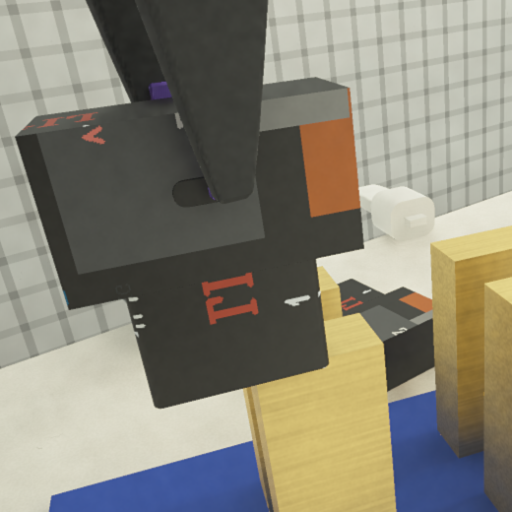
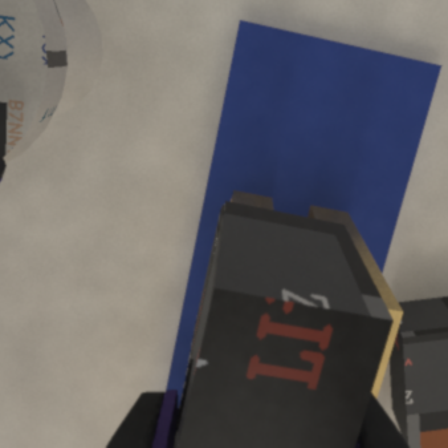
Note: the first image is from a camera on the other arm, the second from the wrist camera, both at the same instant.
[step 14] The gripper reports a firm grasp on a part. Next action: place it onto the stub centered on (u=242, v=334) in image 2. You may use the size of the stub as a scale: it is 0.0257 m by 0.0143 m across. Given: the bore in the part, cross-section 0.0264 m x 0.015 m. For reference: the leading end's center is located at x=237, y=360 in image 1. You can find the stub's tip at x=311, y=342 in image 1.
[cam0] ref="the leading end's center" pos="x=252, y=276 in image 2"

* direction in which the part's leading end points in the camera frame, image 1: [0.10, 0.91, 0.40]
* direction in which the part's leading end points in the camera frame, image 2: [-0.05, -0.20, 0.98]
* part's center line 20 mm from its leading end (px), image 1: x=219, y=266
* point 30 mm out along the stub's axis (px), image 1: x=292, y=199
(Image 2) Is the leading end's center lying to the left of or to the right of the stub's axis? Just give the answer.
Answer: right
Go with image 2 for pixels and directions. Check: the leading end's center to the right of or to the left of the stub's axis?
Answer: right
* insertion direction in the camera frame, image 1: [0.10, 0.91, 0.41]
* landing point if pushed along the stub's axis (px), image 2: x=252, y=276
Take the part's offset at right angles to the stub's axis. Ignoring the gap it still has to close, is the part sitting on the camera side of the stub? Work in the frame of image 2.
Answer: Yes
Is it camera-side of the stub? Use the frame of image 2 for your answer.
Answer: Yes.
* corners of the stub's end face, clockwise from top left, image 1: x=242, y=340, x=359, y=312, x=383, y=343, x=254, y=375
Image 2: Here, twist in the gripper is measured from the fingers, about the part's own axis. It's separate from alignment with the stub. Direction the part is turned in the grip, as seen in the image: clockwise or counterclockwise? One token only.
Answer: clockwise
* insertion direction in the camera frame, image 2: [-0.04, -0.20, 0.98]
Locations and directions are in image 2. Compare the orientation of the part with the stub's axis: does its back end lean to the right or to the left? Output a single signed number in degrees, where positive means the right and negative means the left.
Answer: 0
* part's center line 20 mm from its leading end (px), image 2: x=254, y=332
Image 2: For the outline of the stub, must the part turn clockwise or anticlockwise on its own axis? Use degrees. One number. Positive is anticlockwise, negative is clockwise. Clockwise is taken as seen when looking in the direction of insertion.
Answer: +1
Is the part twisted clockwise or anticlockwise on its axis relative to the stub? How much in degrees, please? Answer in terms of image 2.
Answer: 1° clockwise
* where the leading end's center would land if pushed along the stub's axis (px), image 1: x=237, y=361
